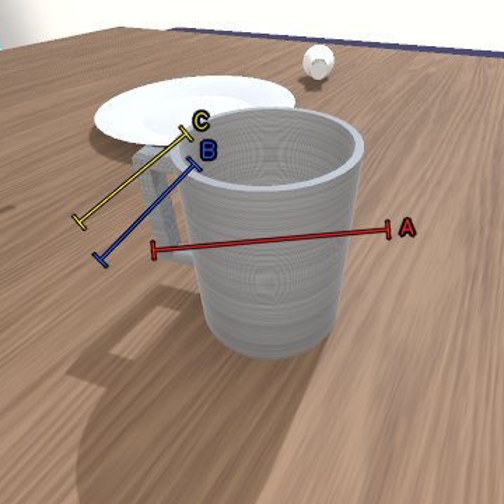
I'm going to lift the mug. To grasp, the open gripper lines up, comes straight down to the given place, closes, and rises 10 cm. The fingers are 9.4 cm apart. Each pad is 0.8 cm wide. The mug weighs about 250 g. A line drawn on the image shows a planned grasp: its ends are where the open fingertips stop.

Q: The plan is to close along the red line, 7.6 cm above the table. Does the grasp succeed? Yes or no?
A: No
